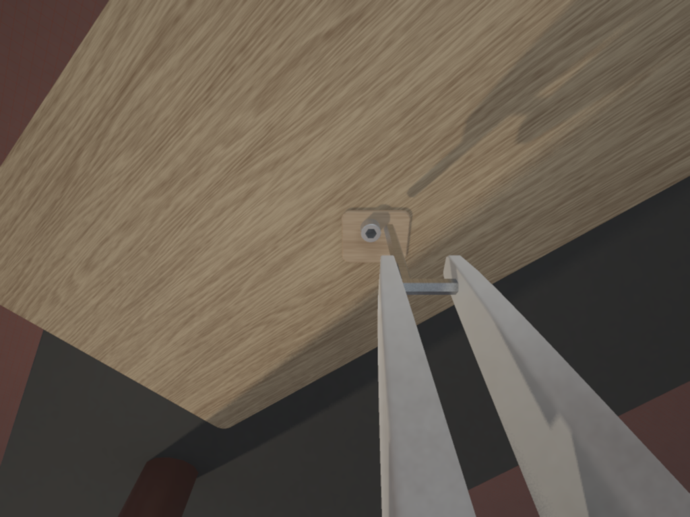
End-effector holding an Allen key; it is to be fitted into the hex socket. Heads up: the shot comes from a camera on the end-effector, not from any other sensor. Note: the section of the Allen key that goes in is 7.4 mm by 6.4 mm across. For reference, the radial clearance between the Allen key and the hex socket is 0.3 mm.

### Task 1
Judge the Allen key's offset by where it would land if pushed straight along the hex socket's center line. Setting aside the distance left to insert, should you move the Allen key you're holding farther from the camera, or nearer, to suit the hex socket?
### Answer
Farther
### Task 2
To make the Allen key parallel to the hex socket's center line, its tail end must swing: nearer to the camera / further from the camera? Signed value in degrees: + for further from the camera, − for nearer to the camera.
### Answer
1
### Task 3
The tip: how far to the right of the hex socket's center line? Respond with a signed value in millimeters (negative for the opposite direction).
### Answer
12.5
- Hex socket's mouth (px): (370,233)
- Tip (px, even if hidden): (389,228)
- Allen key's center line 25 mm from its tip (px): (394,246)
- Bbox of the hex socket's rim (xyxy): [365, 228, 376, 238]
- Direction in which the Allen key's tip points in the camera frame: [0.00, -0.50, 0.87]
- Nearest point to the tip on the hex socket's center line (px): (371,239)
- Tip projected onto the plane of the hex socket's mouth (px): (387,222)
